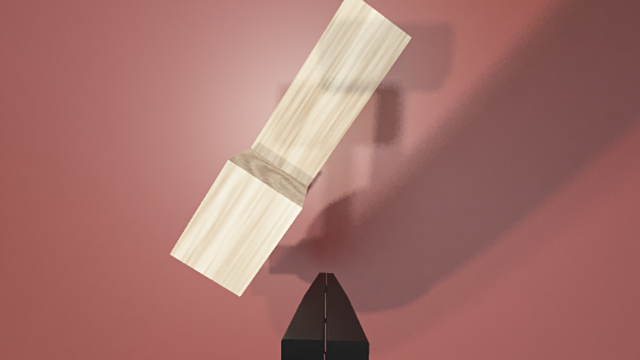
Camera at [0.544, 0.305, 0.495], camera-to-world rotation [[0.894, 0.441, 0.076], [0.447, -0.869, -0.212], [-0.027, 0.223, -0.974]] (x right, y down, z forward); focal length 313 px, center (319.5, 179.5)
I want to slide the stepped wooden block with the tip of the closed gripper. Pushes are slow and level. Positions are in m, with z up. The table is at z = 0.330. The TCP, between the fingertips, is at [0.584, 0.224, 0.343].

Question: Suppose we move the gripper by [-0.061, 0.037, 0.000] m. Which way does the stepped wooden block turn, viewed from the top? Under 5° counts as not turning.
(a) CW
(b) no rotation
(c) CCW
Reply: a

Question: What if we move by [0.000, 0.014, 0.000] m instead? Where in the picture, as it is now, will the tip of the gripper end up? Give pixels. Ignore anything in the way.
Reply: [338, 258]

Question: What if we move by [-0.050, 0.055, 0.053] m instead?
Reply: [264, 166]

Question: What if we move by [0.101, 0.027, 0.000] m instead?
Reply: [513, 318]
